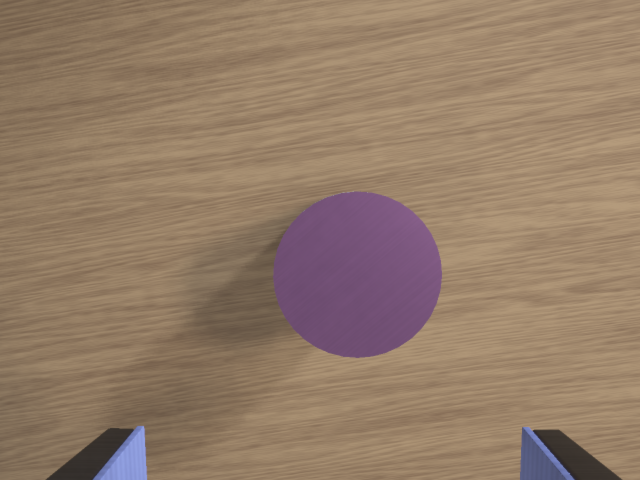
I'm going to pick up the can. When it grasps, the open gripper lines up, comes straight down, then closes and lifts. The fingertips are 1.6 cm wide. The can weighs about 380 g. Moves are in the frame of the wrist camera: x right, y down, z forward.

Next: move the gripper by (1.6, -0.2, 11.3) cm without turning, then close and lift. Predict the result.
It slips out as the fingers close.

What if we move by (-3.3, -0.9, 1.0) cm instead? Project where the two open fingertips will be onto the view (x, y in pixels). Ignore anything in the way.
(45, 407) and (386, 407)

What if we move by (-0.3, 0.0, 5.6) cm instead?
(197, 383) and (445, 383)

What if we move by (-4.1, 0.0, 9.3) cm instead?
(139, 357) and (342, 357)

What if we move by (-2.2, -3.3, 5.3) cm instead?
(143, 300) and (396, 299)

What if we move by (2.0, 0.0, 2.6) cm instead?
(242, 414) and (546, 415)

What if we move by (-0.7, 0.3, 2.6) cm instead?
(156, 425) and (459, 426)
